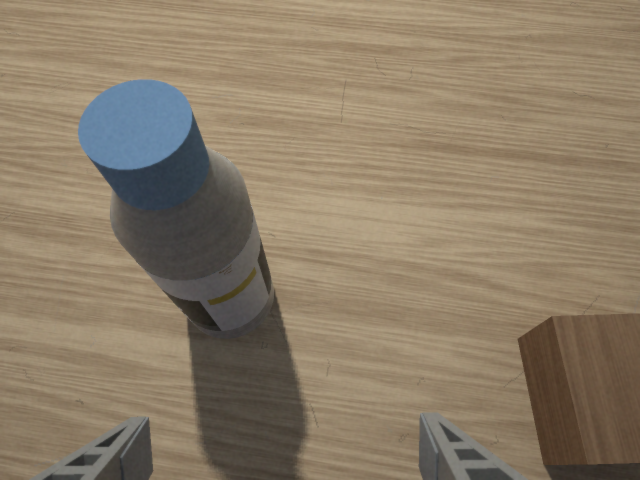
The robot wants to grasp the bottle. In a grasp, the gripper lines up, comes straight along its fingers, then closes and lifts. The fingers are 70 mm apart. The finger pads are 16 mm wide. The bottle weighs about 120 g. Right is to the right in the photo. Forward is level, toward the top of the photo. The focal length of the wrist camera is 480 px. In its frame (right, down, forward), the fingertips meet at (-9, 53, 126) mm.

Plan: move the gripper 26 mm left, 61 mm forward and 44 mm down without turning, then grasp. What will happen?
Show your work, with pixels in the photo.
Open fingertips: (145, 281) and (321, 279)
Their height above the table: 47 mm
Way in: clear.
The fingers overlap it by 31 mm from their tips.
Width at the pads: 42 mm
Once gripped, the pads press on it about 10° from head-on.
Weight: about 120 g
Center of mass: (203, 246)
The pads can hold that.
Answer: It's held firmly, and lifts cleanly.

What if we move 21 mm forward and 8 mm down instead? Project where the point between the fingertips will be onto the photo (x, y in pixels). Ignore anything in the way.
(289, 364)

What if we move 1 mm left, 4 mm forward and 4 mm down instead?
(282, 426)

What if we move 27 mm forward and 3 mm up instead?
(287, 334)

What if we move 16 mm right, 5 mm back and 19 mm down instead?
(344, 464)

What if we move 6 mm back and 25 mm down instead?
(290, 467)

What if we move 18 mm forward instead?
(287, 371)

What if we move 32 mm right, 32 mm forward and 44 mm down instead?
(383, 354)
